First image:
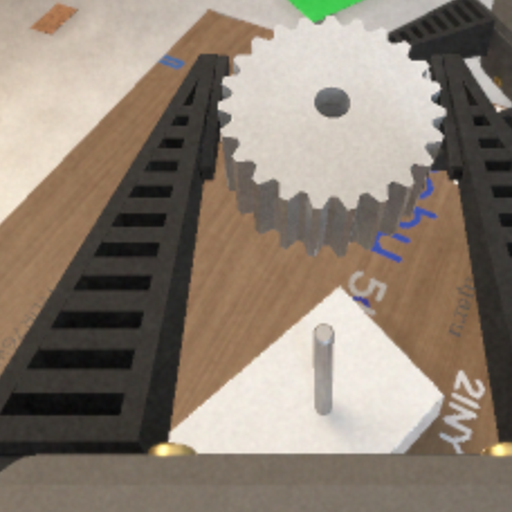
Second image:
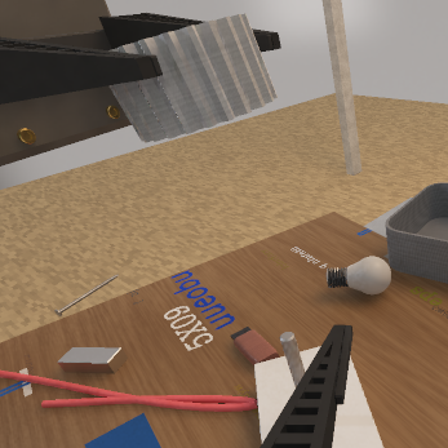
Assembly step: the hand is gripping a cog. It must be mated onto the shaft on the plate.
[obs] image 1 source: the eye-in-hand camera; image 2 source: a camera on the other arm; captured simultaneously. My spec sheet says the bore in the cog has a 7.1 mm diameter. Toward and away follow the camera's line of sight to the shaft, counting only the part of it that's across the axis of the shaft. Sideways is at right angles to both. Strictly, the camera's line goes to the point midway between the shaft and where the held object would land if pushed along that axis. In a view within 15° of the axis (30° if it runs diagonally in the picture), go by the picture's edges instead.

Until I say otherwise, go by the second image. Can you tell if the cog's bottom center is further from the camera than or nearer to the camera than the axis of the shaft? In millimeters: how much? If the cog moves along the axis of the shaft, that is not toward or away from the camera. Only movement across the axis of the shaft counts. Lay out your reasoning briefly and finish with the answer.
The second image: bottom at [211, 116], shaft at [286, 335]
The first image: bottom at [325, 158], shaft at [323, 332]
Let g be the gap along the axis, d the offset away from the second image's camera, and s the offset to the right in the second image
s ≈ -2.5 mm
In the second image it looks 73.1 mm out along the axis: 0.78 g + 0.62 d + 0.01 s = 73.1
In the first image it looks 34.5 mm out along the axis: 0.41 g - 0.66 d + 0.63 s = 34.5
Solving: g = 91.8 mm, d = 2.4 mm
Answer: 2.4 mm further

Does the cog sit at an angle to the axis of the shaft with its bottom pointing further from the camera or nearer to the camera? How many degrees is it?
5° nearer
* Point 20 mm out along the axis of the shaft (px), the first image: [323, 301]
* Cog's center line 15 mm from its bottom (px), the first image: [329, 122]
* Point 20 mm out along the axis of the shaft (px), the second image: [275, 299]
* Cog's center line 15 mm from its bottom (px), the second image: [186, 64]
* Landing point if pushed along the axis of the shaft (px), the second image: [280, 333]
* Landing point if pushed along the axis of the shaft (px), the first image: [324, 343]

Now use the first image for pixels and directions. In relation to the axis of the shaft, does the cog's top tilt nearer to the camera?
Yes

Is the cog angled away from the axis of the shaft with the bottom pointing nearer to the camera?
No
